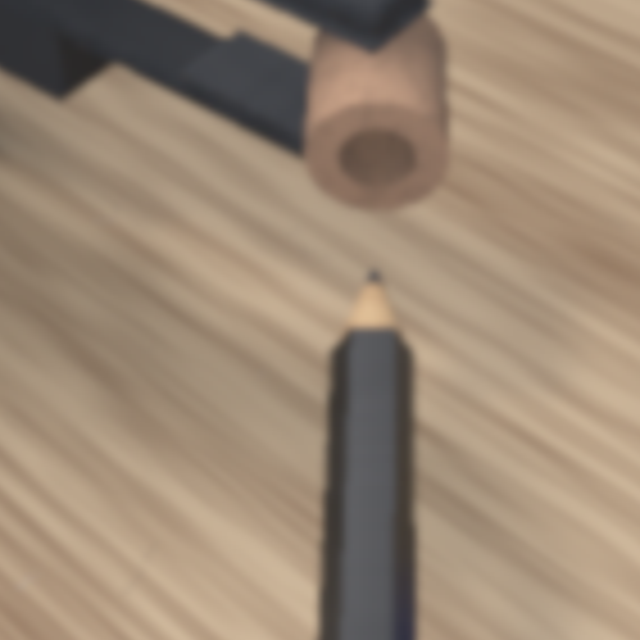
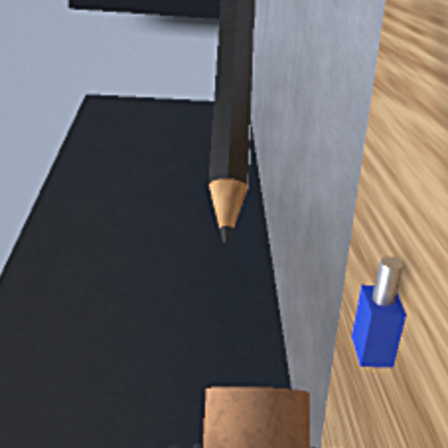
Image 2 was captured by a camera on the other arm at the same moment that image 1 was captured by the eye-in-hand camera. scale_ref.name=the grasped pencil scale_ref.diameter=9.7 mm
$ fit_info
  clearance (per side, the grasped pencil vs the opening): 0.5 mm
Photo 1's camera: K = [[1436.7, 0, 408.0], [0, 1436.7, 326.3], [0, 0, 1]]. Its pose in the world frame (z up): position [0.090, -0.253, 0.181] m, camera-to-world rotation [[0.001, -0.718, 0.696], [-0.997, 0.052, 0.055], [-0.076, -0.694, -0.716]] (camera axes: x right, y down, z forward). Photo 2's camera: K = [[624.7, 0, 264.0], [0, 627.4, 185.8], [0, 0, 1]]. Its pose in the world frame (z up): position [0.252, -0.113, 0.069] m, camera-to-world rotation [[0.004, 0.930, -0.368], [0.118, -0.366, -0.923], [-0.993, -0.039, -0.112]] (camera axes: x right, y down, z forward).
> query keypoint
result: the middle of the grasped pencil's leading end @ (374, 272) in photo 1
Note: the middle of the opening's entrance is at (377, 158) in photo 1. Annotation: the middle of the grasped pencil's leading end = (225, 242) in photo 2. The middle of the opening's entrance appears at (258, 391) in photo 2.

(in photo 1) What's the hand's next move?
Shift the grasped pencil 8 mm away from the camera. Then push it straight in.
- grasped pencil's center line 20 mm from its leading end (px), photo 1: (371, 401)
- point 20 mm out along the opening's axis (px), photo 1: (375, 261)
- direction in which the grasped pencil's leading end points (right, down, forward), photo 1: [0.00, -0.74, 0.67]
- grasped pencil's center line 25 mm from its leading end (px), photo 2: (231, 135)
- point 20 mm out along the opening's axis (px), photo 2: (261, 288)
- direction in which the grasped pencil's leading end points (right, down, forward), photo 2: [-0.03, 0.93, -0.37]
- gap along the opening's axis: 30 mm
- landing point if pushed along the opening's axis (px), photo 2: (217, 389)
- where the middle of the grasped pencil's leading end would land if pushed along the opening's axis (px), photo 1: (377, 114)
